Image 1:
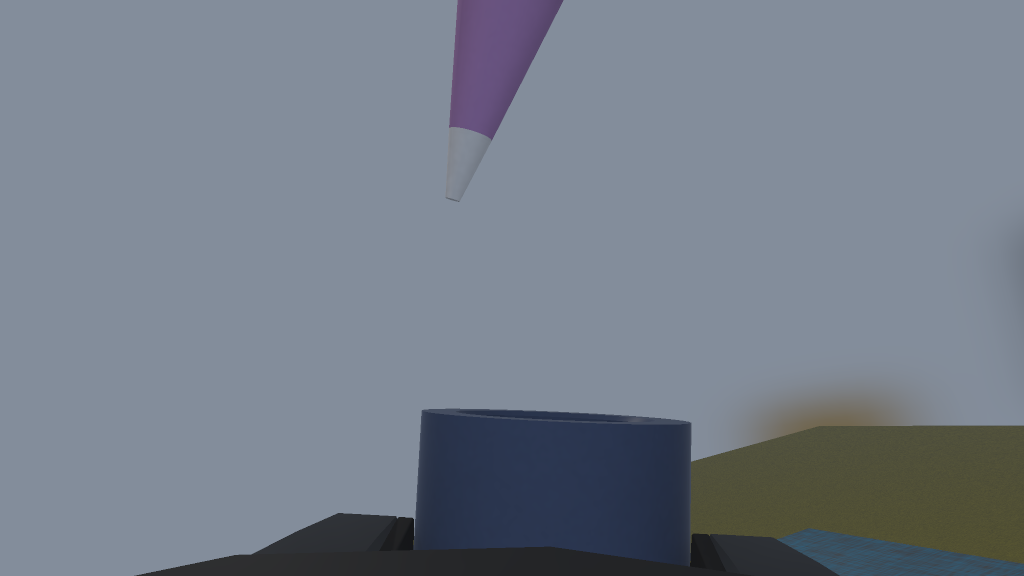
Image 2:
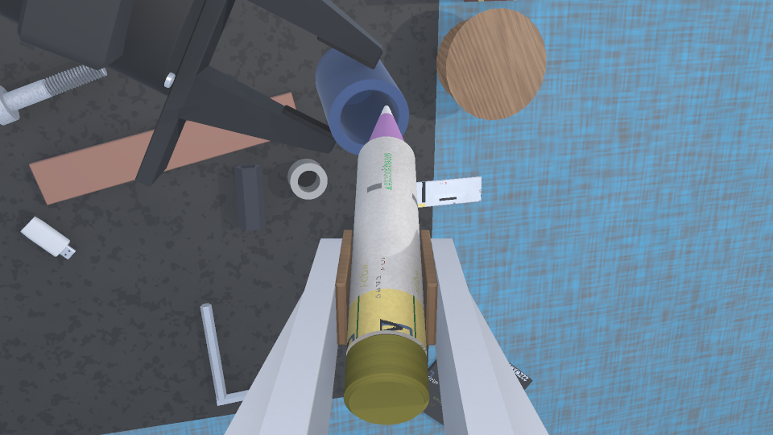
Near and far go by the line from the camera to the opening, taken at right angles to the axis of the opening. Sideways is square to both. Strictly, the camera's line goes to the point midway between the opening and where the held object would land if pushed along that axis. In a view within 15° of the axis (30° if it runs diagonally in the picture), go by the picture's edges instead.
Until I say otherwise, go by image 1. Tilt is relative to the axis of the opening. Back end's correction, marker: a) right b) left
b
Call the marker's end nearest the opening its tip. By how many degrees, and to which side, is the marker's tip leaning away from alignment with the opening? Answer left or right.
13 degrees, left
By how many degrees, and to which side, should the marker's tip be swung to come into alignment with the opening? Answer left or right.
13 degrees, right
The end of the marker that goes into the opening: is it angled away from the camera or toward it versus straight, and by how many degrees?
Away from the camera, 7°
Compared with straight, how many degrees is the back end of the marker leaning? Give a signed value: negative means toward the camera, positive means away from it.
-7°
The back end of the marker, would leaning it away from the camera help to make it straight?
Yes
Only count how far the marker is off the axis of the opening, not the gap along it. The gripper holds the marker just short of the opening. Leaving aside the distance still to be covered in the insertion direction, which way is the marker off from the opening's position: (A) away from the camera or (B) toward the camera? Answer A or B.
B
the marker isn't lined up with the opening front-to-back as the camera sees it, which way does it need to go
back, away from the camera
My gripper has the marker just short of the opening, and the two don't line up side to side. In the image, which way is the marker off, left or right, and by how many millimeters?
Left, 11.7 mm
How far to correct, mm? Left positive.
-11.7 mm
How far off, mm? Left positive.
11.7 mm
